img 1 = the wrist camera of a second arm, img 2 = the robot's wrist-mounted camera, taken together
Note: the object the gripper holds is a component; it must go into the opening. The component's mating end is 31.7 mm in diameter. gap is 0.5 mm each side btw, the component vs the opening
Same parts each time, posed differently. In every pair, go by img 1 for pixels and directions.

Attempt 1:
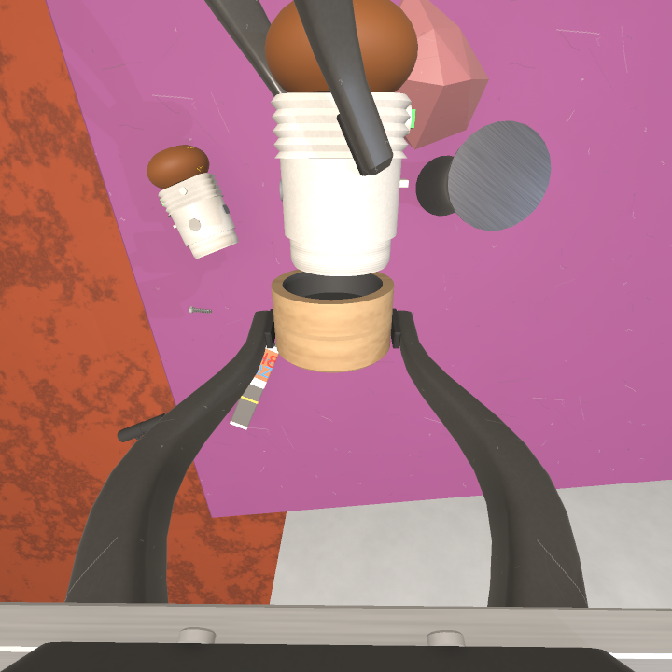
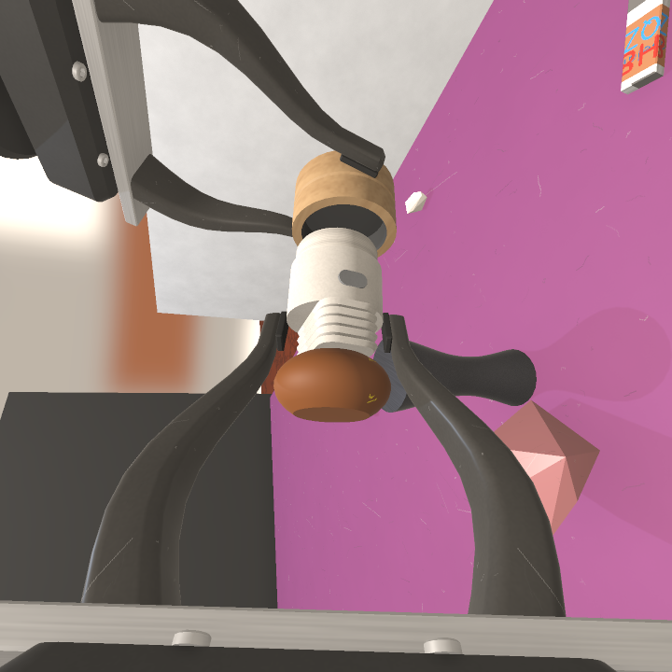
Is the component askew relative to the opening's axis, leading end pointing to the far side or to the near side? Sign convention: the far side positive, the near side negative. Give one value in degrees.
0

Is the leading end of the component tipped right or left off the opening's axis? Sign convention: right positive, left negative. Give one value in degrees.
0

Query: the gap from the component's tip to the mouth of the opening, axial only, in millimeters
7 mm

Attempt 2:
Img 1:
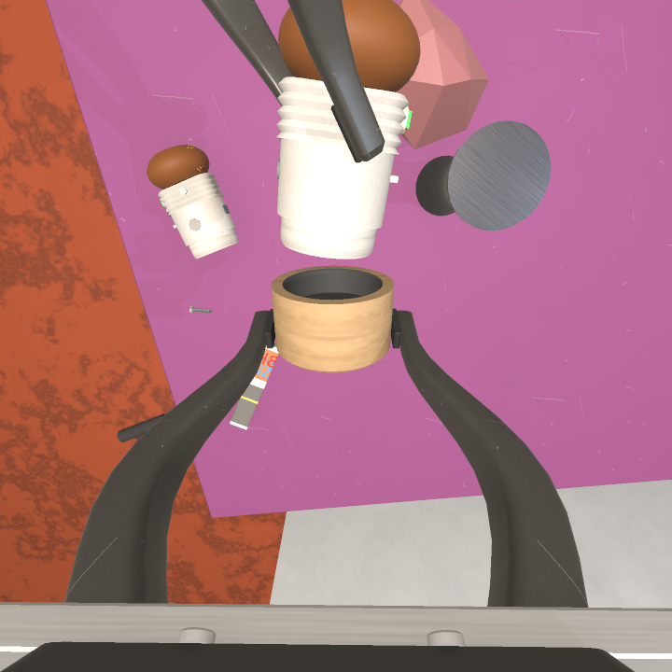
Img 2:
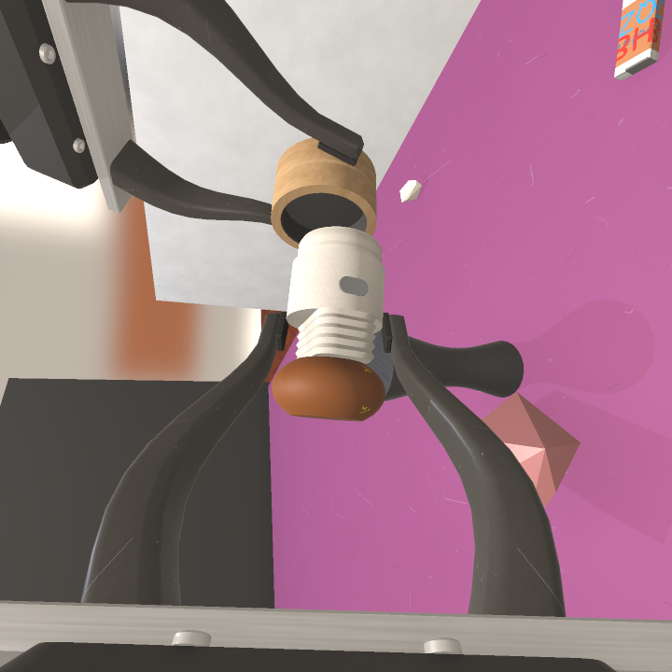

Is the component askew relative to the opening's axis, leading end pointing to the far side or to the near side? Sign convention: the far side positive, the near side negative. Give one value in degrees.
0

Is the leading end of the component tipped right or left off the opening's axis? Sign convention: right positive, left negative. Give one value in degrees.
-8

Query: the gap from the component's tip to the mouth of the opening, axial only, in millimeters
11 mm
